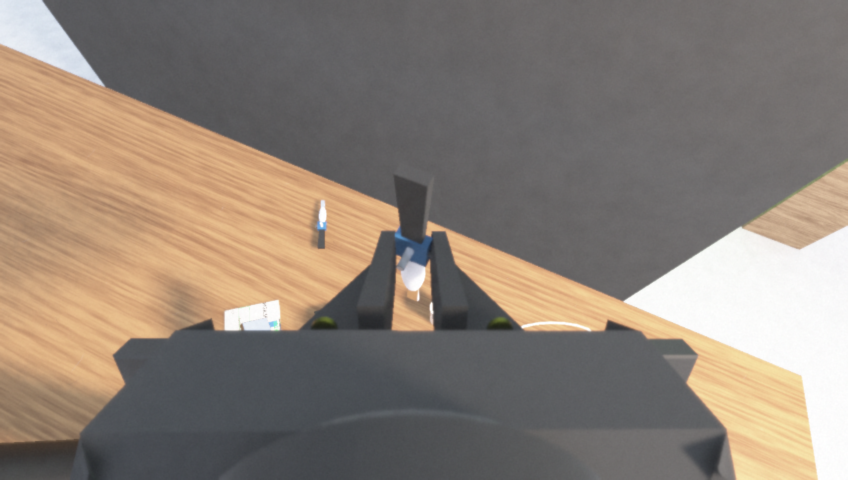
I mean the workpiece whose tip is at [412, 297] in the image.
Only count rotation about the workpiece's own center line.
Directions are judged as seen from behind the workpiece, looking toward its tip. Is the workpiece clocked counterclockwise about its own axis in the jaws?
No
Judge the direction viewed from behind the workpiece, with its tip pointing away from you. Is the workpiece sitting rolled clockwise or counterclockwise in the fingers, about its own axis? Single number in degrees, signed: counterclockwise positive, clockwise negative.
-25
